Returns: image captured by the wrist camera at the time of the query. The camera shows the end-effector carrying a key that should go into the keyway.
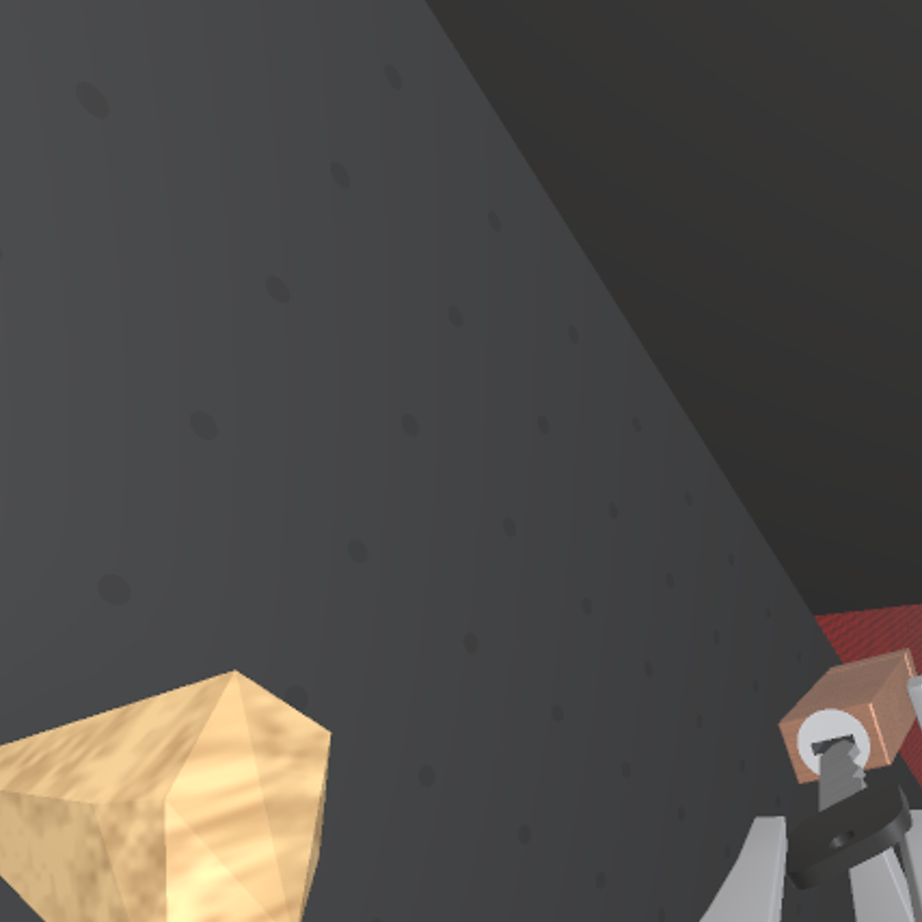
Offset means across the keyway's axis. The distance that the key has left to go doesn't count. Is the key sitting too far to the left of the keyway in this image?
No
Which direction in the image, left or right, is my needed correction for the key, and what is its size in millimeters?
Left, 1.6 mm
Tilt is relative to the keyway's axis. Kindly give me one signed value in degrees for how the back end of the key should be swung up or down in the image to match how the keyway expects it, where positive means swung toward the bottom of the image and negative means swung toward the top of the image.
+4°
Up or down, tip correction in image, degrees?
Up 4°
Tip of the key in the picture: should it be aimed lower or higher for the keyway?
higher
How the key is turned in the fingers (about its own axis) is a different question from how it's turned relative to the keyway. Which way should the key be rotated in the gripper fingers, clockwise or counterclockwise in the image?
Clockwise
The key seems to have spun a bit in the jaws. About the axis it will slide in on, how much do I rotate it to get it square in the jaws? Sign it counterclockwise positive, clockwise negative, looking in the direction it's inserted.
-26°
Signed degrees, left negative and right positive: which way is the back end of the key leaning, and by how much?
+15°
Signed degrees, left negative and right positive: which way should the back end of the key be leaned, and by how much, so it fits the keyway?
-15°
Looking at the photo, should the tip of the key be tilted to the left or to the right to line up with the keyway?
To the right.
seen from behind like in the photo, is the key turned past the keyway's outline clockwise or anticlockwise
anticlockwise
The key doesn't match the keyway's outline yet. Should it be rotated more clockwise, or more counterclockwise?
It should be rotated more clockwise.
